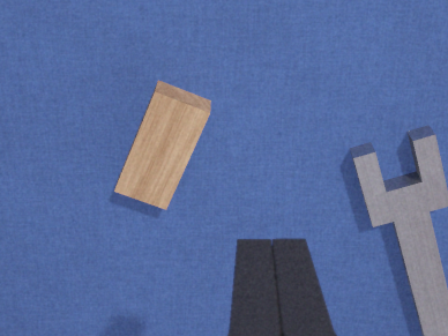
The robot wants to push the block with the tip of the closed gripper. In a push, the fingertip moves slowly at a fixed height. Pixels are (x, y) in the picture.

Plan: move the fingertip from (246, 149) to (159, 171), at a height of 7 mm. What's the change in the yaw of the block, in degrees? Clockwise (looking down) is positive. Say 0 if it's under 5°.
31
